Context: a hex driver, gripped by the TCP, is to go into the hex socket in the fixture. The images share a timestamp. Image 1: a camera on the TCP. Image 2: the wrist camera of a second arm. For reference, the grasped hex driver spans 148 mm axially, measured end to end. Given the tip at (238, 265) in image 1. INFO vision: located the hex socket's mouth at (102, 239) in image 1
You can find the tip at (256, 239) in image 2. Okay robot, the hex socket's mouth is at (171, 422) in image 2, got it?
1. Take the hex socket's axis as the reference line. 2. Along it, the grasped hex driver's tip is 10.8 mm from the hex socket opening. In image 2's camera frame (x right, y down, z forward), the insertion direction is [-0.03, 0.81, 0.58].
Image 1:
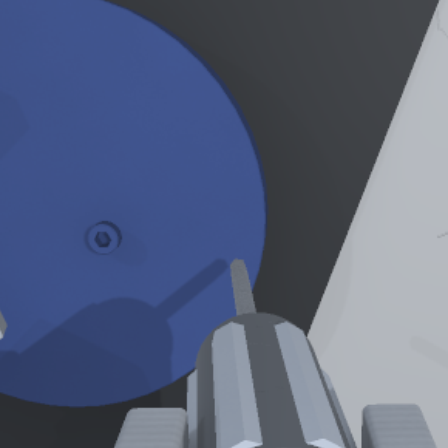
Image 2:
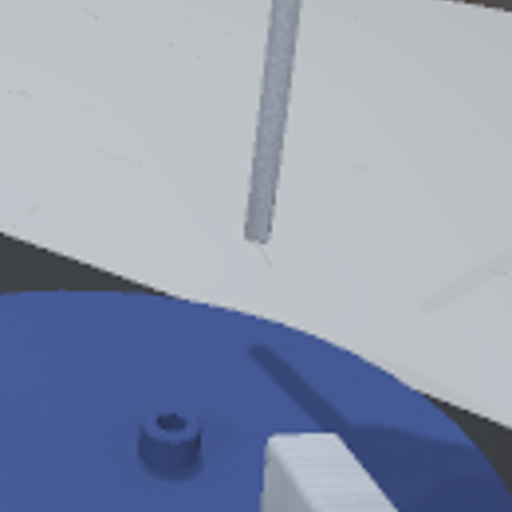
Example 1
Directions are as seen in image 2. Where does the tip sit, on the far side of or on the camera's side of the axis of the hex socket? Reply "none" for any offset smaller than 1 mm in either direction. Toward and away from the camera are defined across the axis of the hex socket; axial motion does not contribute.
Far side

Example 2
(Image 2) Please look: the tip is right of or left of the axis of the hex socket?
Right

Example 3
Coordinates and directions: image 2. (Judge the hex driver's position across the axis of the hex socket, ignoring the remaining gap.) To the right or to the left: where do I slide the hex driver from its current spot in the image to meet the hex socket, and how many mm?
To the left, 9.0 mm

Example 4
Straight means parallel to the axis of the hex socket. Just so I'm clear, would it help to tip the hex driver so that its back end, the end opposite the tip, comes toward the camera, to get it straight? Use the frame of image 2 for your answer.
Yes

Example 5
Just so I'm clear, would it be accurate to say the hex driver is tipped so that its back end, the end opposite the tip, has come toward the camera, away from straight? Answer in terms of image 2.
No
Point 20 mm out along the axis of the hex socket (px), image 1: (86, 254)
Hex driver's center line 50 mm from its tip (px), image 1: (247, 317)
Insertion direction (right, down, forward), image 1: [-0.03, -0.36, 0.93]
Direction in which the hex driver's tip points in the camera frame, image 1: [-0.14, -0.37, 0.92]
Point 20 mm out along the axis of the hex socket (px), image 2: (184, 288)
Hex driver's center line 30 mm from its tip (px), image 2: (281, 46)
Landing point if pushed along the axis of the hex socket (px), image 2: (248, 301)
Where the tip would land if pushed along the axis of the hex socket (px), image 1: (240, 257)

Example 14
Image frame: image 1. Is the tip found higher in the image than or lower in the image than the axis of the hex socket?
Lower

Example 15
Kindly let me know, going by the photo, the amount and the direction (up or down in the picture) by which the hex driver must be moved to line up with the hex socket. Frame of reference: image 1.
Up, 5.0 mm
